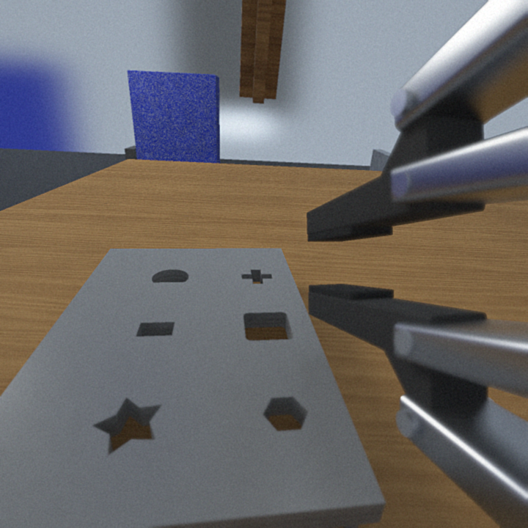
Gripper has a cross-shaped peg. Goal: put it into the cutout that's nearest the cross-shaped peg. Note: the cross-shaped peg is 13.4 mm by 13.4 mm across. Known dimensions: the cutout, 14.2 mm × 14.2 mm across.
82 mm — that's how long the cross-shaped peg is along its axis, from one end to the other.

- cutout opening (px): (257, 276)
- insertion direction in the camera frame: [-0.05, 0.90, 0.43]
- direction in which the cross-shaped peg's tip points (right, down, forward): [-0.08, 0.68, 0.73]
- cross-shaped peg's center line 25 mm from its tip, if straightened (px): (260, 13)
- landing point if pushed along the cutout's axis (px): (251, 275)
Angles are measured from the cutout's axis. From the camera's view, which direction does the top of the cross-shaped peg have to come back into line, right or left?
Left
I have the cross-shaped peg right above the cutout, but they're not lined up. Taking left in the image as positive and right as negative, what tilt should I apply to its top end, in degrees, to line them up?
2°
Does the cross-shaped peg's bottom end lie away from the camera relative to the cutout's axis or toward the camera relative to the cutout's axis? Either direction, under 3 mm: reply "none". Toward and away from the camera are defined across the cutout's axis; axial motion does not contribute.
none
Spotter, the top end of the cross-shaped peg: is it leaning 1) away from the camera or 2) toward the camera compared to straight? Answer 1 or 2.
2
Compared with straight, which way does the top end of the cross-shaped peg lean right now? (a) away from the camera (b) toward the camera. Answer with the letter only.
b
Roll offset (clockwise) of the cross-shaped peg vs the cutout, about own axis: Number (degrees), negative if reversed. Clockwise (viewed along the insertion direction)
2
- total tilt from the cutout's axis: 21 degrees
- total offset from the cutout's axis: 3 mm
